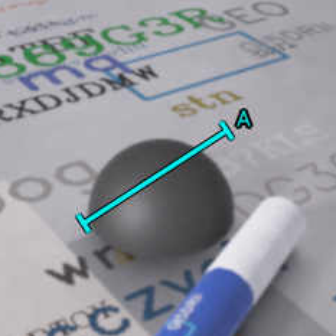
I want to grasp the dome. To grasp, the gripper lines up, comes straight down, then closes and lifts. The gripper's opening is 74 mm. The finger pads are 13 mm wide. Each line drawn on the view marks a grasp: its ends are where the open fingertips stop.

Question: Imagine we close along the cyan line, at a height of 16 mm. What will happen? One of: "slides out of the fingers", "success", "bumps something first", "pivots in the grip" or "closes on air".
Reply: slides out of the fingers
